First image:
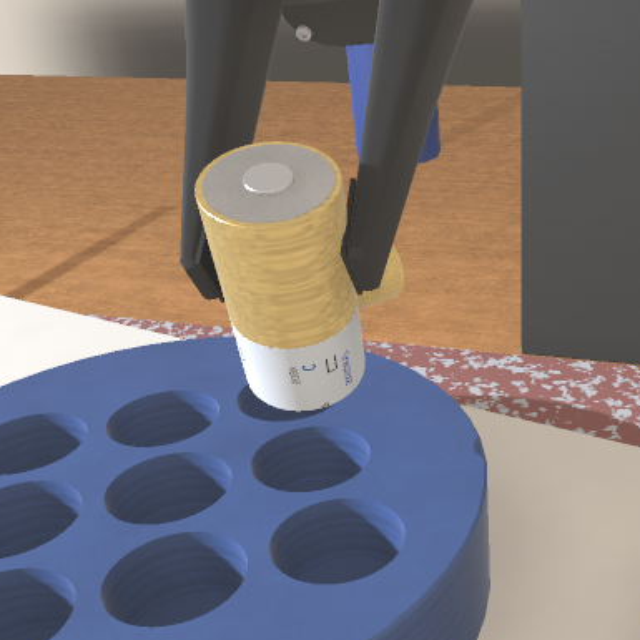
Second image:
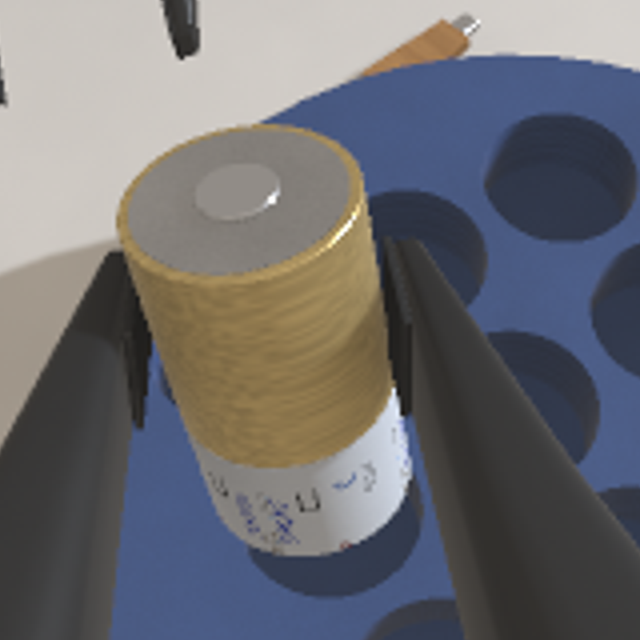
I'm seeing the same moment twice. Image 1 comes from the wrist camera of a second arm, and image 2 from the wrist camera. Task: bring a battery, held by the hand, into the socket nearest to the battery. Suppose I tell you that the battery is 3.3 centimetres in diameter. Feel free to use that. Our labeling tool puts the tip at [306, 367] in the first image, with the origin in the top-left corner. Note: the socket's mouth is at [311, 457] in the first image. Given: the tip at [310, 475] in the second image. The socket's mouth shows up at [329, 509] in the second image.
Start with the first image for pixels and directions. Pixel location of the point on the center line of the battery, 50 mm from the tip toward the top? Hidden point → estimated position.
[276, 221]

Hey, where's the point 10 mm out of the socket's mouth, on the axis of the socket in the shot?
[306, 428]

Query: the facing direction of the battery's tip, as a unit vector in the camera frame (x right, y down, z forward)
[-0.02, 0.62, 0.78]

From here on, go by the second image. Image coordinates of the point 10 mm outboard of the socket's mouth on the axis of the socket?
[326, 494]

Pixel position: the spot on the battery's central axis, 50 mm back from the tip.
[253, 258]

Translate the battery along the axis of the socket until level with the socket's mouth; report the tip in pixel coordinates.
[320, 523]

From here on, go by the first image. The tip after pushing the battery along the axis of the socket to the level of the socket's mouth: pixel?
[319, 452]

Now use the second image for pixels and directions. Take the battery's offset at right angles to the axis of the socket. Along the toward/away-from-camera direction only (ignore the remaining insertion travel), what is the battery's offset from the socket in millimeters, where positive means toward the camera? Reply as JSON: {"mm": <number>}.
{"mm": 2.5}

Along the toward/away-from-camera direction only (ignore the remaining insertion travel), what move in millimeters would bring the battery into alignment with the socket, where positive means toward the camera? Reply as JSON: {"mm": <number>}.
{"mm": -2.5}

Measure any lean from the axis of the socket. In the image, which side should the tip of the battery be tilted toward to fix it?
Left

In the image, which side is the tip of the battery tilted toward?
Right

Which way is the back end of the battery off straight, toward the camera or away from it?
Away from the camera, by 18°.

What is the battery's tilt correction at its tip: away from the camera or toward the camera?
The tip needs 18° away from the camera.
